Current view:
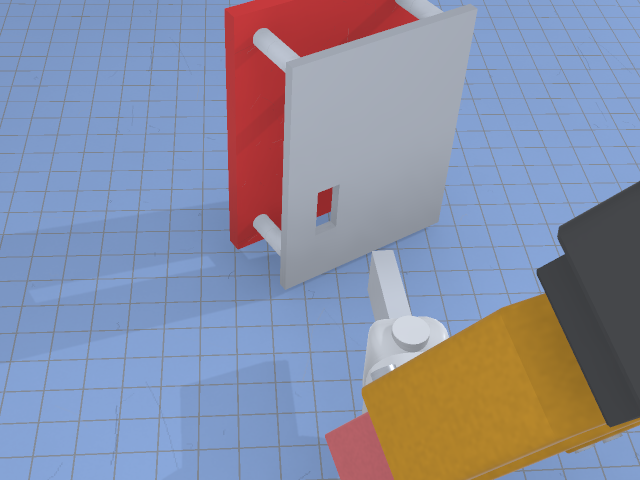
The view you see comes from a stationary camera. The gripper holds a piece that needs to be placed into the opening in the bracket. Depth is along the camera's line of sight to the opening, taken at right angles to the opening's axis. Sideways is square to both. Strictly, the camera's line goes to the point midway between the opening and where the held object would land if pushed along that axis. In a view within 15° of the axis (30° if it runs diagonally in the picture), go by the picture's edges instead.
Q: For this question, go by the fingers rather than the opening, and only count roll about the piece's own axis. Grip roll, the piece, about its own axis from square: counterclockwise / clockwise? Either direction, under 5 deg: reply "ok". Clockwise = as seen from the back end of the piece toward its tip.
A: Counterclockwise
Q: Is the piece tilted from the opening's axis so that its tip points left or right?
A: Right
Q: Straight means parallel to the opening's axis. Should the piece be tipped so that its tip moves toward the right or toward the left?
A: Its tip should move toward the left.
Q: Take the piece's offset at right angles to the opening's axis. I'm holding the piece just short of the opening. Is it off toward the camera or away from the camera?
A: It's off away from the camera.
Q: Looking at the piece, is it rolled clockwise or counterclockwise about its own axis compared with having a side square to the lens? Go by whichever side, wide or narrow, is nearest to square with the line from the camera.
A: Clockwise
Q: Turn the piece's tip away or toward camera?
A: toward
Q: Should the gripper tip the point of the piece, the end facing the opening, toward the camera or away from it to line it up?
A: Toward the camera
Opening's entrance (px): [327, 210]
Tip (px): [379, 268]
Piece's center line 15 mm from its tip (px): [391, 313]
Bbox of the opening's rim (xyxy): [315, 184, 339, 235]
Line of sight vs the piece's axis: 46.5 deg
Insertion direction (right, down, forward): [-0.56, -0.59, 0.59]
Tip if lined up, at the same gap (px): [380, 264]
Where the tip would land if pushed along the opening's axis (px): [327, 215]
